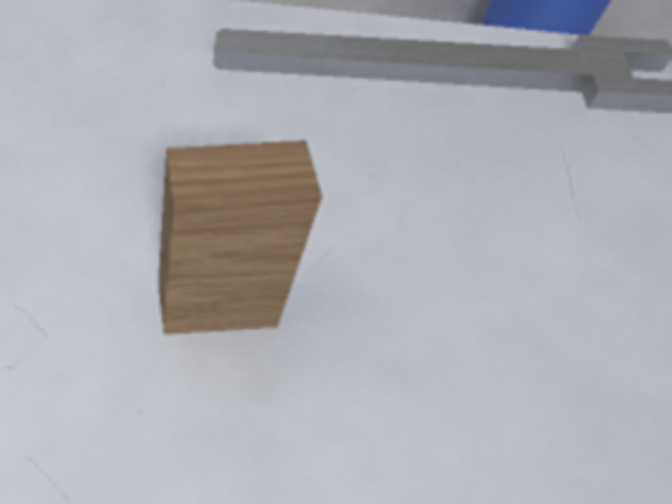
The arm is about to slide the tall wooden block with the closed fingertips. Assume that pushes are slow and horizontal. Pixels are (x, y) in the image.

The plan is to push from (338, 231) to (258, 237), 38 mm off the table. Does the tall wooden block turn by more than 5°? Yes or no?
Yes
